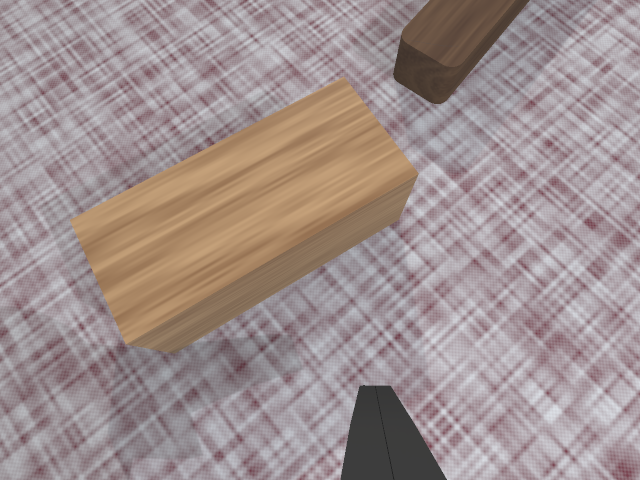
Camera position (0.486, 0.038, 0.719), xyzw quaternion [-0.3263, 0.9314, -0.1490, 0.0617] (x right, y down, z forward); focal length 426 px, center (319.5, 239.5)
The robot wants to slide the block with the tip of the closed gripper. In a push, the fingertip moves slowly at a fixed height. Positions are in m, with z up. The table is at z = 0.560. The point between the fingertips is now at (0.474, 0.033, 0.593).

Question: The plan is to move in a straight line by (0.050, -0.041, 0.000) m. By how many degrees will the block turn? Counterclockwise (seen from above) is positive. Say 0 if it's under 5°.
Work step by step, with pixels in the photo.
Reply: The push goes from (373, 399) to (324, 191).
In the photo, it goes mostly up.
The center of mass is at (256, 219). Projected to the push's height, it's at (249, 205).
The push's line passes right of the center of mass.
Pushing up, right of the center of mass, turns it counterclockwise.
Answer: 19
